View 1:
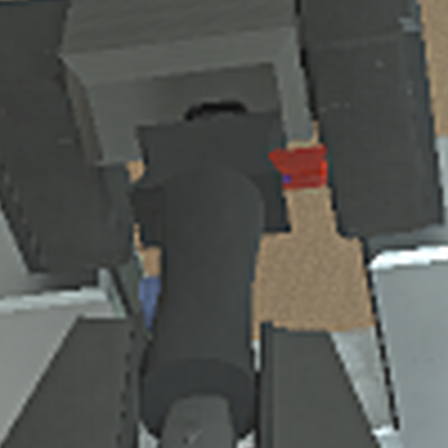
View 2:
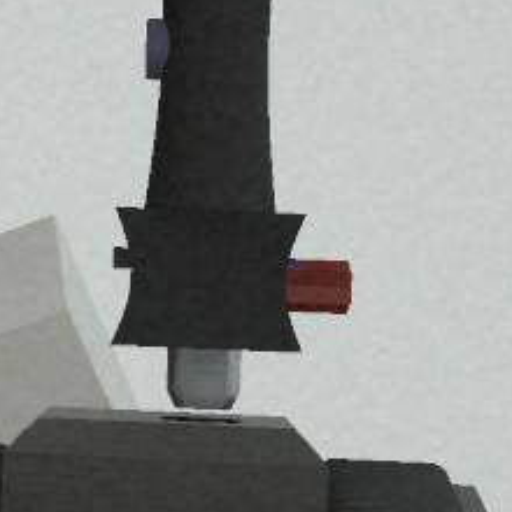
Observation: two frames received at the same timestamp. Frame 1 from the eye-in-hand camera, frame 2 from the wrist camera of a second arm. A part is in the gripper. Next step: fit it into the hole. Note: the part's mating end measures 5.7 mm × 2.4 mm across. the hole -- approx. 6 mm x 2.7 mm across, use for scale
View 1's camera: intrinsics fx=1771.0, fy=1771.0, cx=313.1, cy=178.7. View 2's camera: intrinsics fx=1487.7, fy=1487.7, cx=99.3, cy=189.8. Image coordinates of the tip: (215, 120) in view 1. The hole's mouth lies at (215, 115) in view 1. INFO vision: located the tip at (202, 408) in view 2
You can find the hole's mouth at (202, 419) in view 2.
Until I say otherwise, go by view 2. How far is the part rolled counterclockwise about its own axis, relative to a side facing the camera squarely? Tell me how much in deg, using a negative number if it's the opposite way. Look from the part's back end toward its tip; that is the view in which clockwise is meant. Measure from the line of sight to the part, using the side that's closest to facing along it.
1
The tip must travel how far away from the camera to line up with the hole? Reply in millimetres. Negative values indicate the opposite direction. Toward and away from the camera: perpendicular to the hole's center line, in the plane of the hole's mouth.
0.0
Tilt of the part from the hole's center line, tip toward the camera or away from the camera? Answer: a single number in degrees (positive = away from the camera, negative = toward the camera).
0
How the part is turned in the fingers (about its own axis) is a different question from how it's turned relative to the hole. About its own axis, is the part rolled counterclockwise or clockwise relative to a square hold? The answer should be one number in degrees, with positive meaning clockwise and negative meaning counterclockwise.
-13
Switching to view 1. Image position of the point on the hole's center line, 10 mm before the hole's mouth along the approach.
(212, 173)
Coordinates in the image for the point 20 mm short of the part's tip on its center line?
(208, 243)
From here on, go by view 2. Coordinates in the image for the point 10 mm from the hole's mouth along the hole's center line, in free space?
(206, 290)
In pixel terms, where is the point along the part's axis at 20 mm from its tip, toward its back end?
(211, 150)
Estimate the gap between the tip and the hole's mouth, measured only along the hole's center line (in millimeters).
0.9
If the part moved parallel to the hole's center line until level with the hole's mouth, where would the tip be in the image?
(202, 419)
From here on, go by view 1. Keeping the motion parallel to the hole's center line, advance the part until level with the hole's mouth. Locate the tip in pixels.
(216, 116)
